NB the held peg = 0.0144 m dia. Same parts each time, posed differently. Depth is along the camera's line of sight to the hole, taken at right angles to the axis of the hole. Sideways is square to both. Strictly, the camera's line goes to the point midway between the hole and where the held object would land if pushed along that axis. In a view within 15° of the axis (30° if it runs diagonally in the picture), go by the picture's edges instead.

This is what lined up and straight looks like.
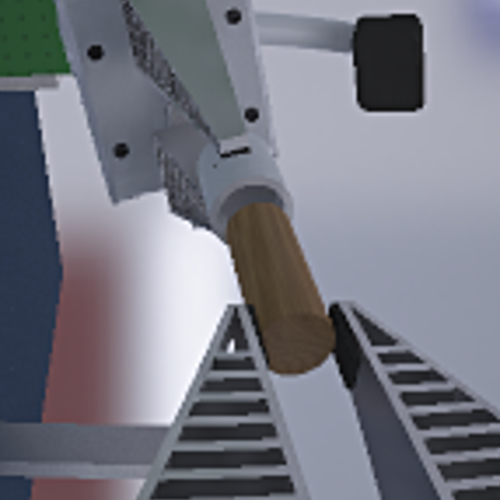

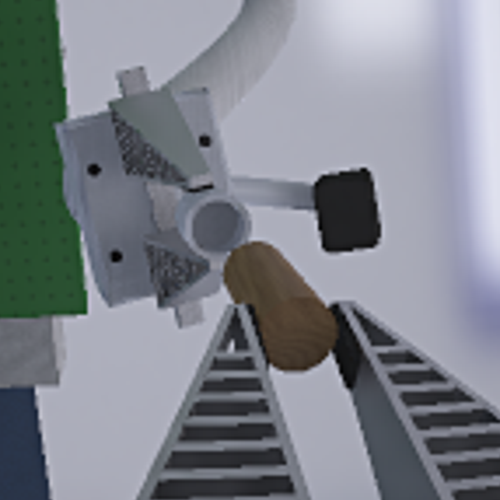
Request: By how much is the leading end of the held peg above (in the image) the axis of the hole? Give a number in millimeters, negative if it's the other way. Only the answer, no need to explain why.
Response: -1.8

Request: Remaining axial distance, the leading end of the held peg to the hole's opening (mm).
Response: Hard to tell when looking along the axis: probably 45 to 69 mm. A side view would help.

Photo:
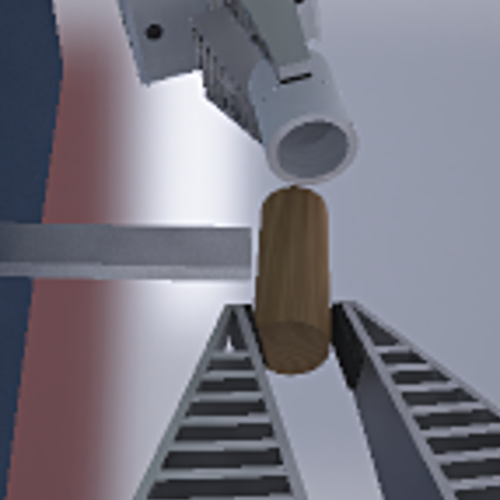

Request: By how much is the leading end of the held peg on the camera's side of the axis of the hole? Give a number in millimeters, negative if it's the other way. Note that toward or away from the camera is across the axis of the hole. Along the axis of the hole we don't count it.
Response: -14.1

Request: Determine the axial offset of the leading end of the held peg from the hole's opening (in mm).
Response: 1.8

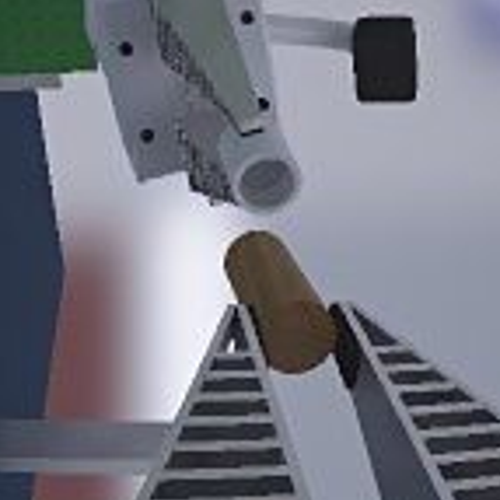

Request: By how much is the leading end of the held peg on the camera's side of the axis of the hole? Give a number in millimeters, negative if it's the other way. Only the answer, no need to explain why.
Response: 7.0

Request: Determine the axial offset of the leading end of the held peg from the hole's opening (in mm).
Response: 41.5

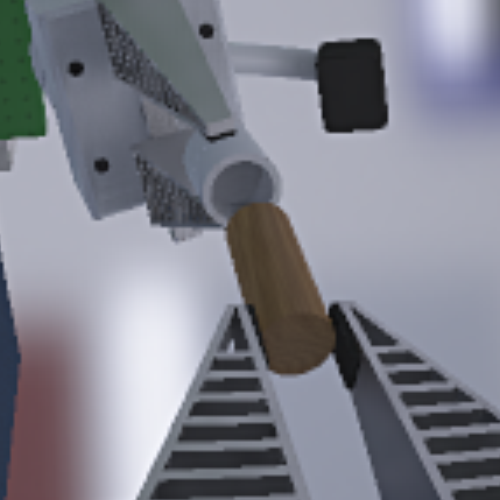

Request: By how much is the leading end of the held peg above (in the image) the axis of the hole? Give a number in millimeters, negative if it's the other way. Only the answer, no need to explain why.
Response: -2.5

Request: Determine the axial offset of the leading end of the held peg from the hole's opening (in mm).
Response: 16.0

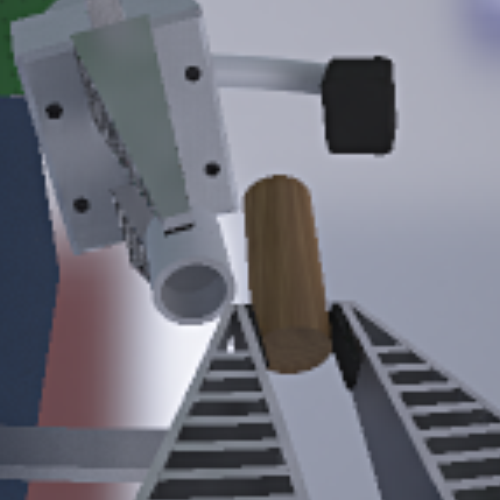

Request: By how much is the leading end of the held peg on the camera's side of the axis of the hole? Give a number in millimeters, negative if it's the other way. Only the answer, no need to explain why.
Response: 18.6

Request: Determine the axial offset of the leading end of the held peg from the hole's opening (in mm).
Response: 2.5

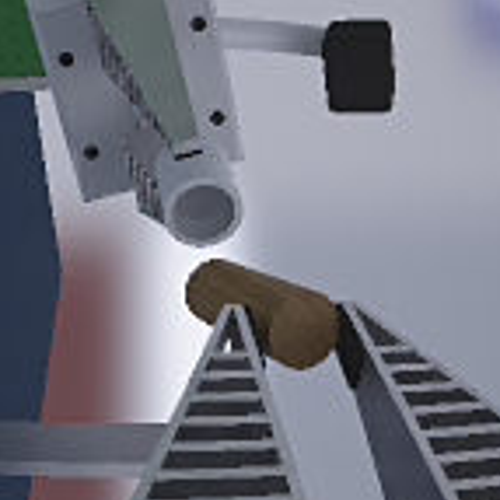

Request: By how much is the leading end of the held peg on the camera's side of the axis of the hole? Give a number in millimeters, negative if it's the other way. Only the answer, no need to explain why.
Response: -6.5

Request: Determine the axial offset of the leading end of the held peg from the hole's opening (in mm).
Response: 22.3

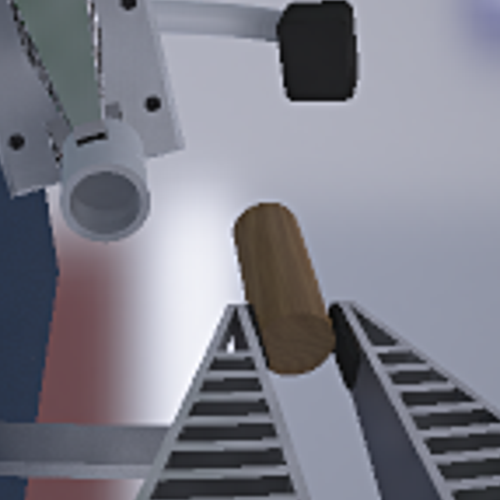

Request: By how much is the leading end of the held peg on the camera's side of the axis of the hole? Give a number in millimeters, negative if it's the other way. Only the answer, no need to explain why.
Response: -13.6

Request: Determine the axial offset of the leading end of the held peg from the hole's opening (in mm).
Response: 2.3
